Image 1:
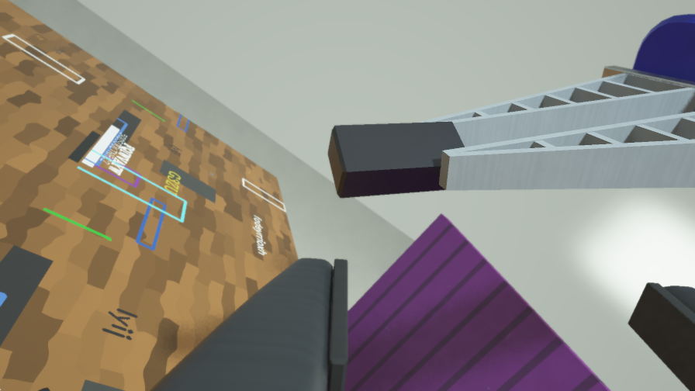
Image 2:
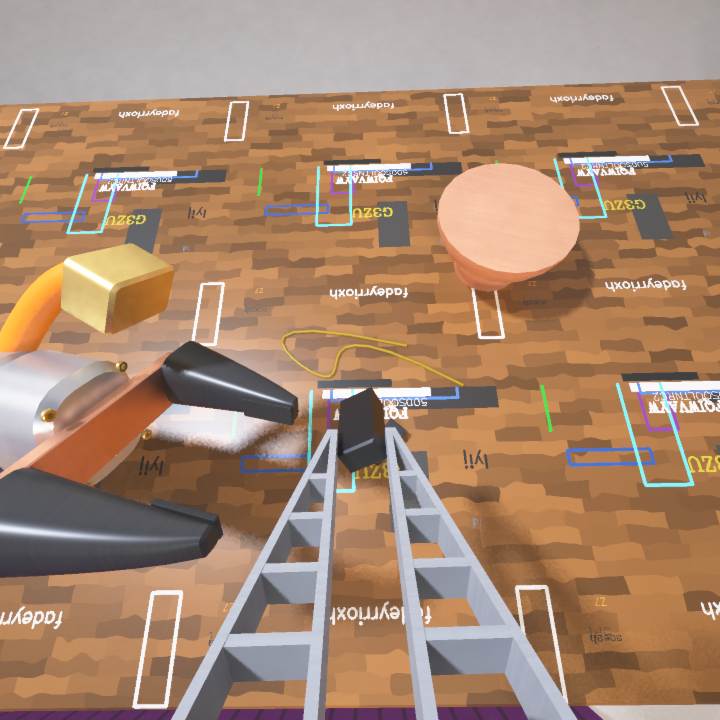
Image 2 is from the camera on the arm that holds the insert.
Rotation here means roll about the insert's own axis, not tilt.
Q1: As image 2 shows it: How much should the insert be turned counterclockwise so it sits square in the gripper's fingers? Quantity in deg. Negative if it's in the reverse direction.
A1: -28
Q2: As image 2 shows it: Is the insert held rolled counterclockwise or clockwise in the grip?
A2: counterclockwise
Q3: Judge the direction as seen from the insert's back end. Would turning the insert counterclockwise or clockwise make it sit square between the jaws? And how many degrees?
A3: 28° clockwise
